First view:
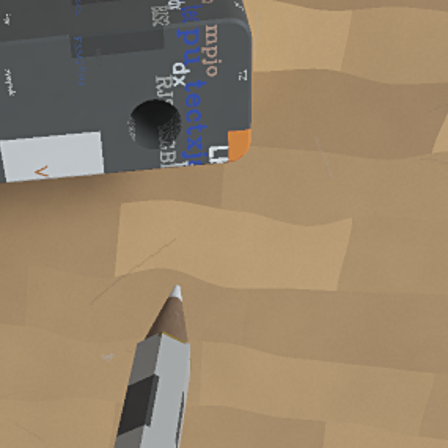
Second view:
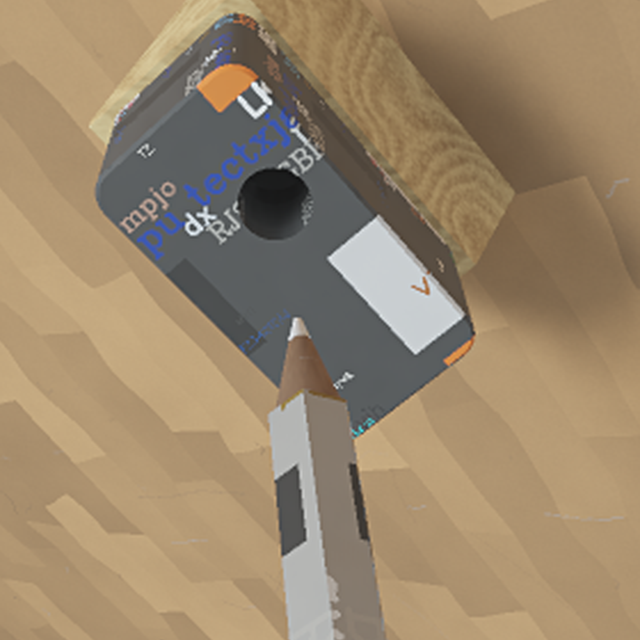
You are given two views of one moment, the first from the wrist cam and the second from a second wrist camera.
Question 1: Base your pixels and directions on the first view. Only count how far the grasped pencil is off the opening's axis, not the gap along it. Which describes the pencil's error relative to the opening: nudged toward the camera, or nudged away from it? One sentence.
It's nudged away from the camera.
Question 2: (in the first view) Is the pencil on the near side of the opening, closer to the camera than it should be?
No
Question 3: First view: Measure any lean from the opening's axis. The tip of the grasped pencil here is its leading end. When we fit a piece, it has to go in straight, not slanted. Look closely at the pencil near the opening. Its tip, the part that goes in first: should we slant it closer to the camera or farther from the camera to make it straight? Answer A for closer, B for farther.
A
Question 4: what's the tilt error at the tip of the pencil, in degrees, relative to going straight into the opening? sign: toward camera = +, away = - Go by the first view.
-4°
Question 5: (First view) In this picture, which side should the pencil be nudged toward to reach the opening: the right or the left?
It should be nudged toward the left.
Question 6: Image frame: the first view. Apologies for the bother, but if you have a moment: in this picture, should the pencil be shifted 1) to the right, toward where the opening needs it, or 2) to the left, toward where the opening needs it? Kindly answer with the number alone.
2
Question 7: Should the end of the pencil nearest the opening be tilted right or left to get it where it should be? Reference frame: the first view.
left
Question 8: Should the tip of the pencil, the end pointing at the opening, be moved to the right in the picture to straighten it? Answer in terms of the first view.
No
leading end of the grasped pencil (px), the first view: (176, 287)
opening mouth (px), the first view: (154, 124)
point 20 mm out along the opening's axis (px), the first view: (158, 170)
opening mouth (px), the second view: (274, 204)
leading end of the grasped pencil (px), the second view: (297, 321)
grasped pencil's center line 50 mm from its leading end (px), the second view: (335, 609)
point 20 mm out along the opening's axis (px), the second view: (275, 253)
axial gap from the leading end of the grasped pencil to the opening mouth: 54 mm
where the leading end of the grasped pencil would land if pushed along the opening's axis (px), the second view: (291, 175)
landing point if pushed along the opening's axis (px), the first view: (164, 144)
